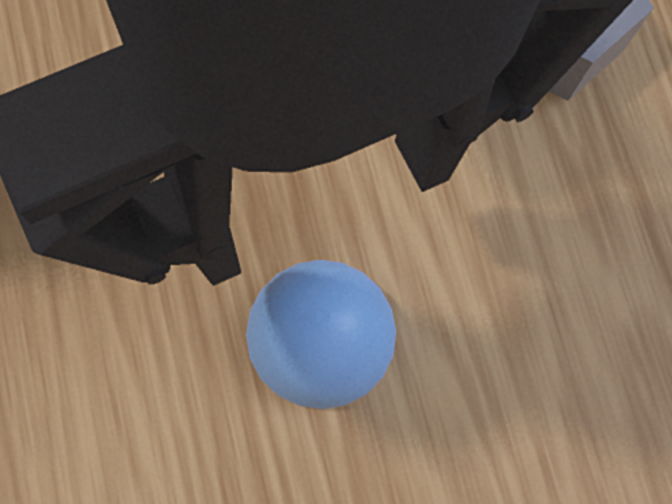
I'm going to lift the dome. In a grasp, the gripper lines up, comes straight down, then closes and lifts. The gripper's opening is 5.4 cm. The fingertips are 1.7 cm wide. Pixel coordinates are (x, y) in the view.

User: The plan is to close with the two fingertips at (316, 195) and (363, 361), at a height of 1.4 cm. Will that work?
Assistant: No.
